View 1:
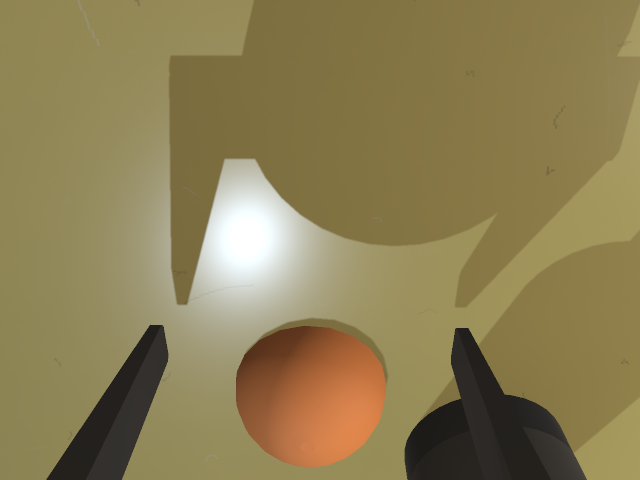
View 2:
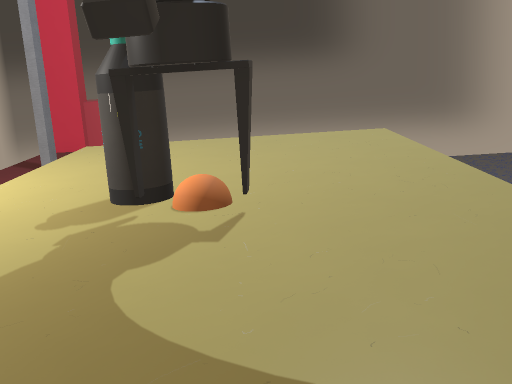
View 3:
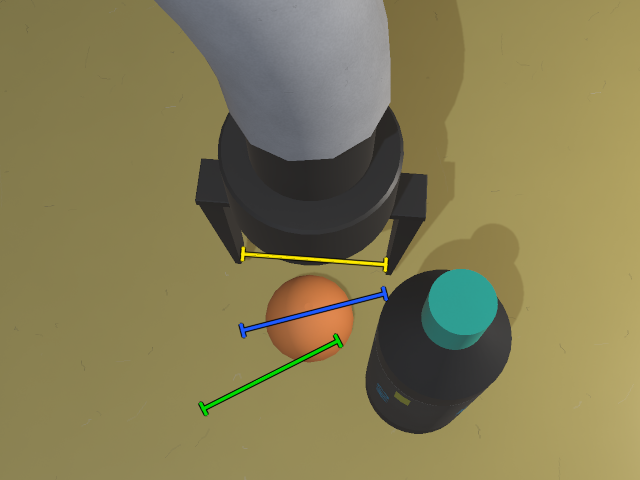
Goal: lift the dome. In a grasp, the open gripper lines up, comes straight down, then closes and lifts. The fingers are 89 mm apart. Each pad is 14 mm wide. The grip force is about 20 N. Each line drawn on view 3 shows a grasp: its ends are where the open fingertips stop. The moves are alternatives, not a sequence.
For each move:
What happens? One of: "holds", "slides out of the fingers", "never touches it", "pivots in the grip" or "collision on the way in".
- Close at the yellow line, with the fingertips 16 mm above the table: never touches it
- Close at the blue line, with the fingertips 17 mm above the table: slides out of the fingers
